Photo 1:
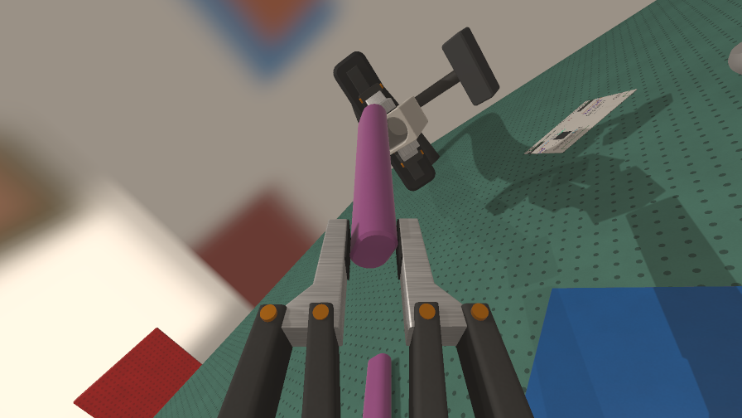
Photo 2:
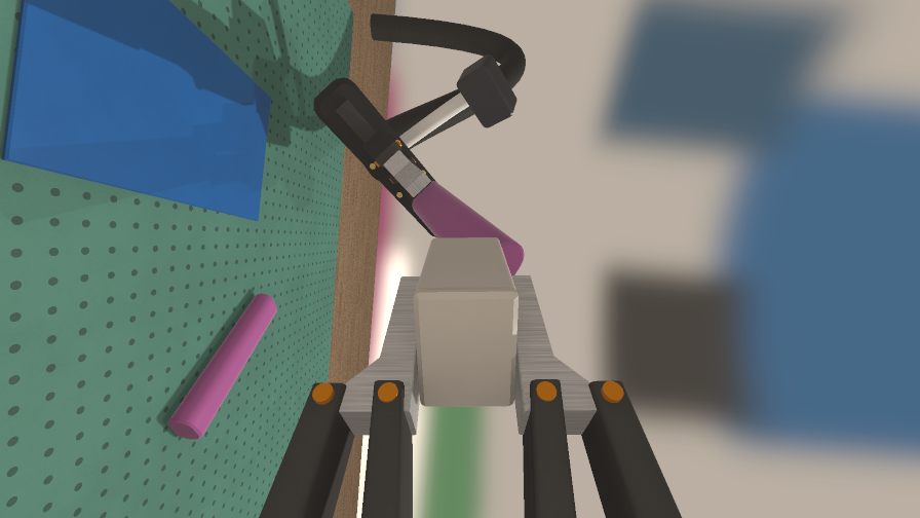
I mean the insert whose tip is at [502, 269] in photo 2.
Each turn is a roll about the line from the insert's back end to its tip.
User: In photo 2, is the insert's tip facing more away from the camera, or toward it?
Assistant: Toward

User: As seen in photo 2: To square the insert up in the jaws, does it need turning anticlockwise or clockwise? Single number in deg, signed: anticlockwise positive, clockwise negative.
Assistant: -20.4

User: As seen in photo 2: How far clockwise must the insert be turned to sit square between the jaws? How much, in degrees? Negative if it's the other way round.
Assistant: 20.4
